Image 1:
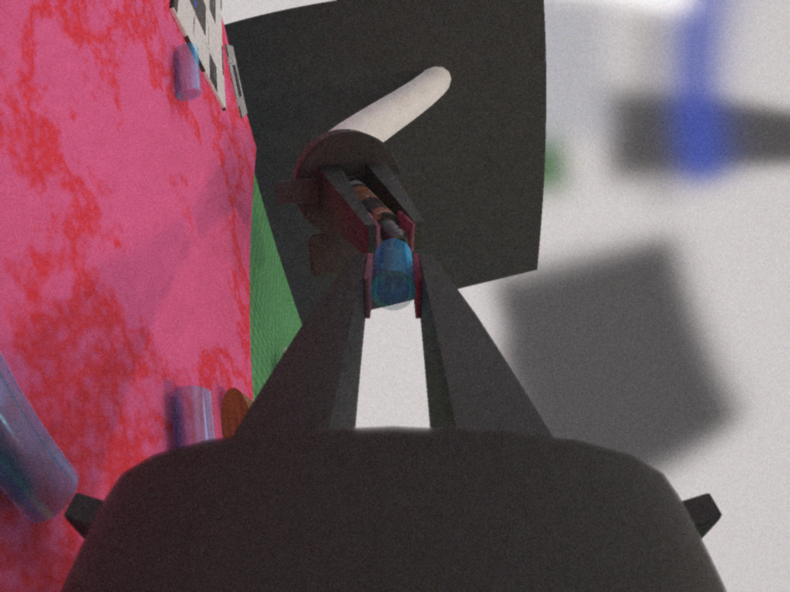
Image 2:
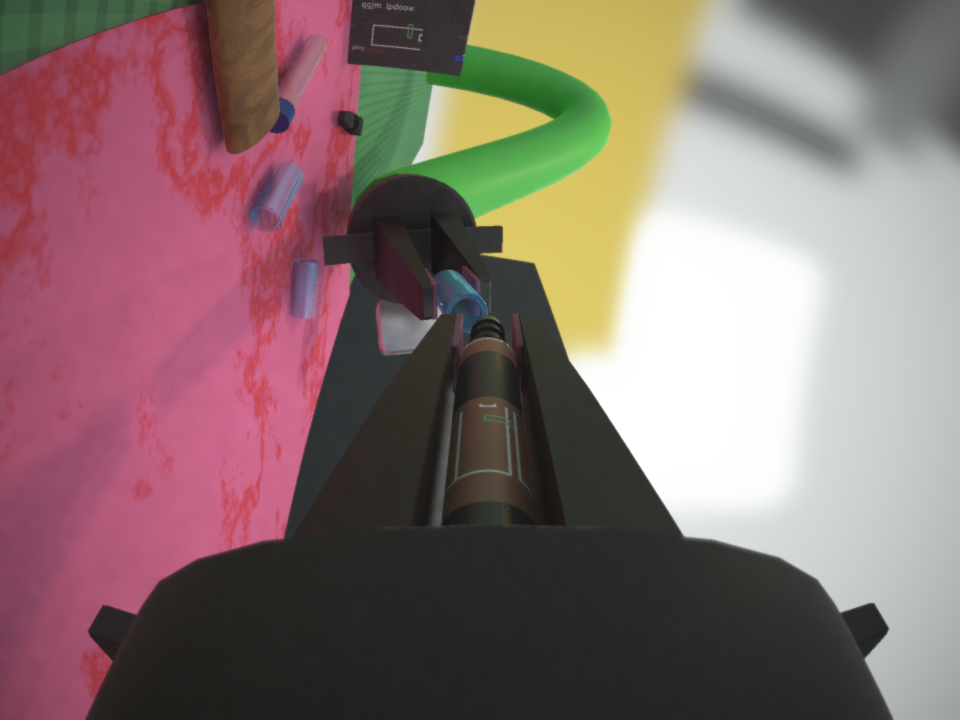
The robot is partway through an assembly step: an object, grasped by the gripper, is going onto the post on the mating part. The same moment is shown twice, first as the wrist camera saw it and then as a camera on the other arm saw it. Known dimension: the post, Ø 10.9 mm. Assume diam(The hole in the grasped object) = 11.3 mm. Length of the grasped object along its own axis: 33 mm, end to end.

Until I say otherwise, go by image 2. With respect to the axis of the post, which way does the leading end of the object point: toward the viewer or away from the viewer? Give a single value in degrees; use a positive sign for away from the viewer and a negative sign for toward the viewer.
-2
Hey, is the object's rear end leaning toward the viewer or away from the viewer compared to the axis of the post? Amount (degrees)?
away, 2°
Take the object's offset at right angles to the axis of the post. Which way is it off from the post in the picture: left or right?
Left
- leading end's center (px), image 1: [393, 255]
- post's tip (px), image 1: [399, 243]
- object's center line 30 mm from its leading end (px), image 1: [393, 286]
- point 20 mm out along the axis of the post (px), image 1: [413, 260]
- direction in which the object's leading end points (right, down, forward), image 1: [-0.02, -0.46, 0.89]
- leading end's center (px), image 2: [466, 313]
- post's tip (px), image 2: [487, 327]
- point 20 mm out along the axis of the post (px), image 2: [487, 306]
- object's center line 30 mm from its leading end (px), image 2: [449, 289]
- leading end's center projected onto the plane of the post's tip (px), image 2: [465, 329]
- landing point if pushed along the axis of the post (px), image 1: [384, 243]
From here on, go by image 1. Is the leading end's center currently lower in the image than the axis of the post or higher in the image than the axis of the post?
higher
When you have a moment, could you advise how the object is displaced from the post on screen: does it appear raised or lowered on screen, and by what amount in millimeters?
Raised, 1.0 mm
